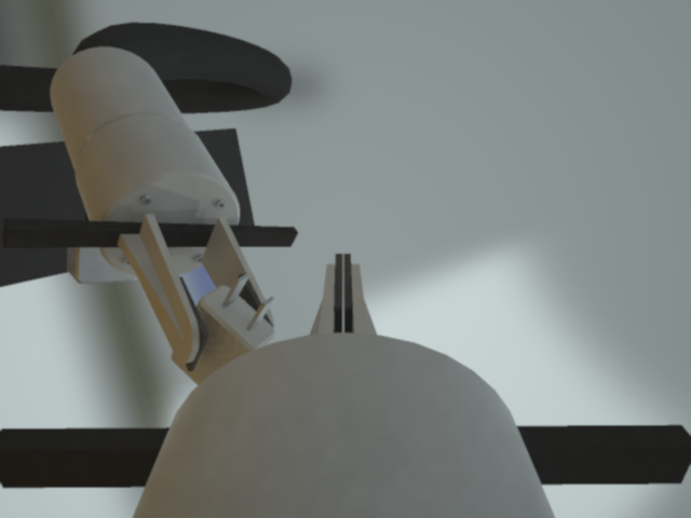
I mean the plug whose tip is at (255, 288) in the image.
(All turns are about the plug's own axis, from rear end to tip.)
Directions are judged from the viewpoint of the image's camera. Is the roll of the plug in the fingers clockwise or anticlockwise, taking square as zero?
Anticlockwise
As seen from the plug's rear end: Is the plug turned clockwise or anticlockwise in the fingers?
Clockwise
